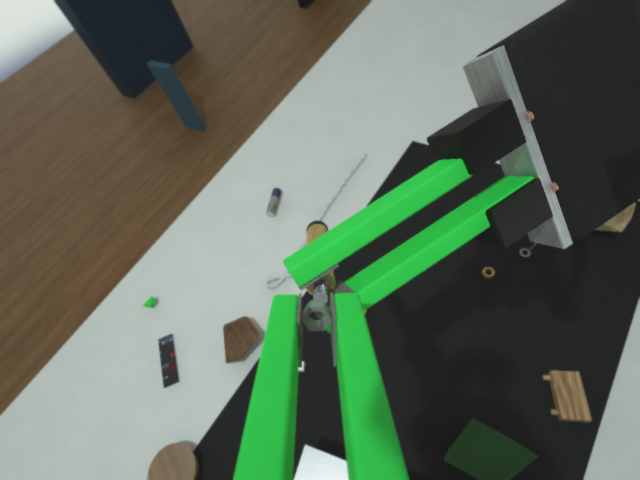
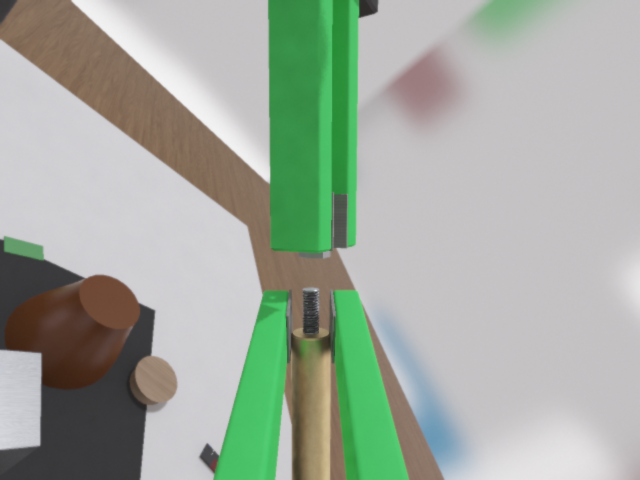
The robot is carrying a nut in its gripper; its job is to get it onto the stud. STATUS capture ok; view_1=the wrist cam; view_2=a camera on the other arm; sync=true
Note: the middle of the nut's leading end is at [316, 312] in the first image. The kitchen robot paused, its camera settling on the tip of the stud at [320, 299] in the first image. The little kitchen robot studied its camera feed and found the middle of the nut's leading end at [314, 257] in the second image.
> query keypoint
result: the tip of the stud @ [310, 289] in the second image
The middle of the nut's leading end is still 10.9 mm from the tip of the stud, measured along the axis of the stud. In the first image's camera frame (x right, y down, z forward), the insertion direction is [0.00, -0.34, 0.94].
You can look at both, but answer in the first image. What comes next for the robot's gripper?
Shift the nut 1.9 mm right. Then guide it straight on.
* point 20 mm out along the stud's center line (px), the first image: [322, 326]
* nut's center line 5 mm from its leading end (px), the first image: [316, 319]
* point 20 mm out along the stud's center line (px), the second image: [310, 231]
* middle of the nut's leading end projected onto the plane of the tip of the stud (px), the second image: [314, 288]
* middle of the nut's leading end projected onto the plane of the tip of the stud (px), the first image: [316, 298]
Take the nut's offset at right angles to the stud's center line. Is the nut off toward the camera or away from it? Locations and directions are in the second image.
away
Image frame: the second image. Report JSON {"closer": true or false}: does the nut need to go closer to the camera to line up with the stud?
{"closer": true}
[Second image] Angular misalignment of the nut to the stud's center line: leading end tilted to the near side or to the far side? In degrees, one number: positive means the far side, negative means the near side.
-1
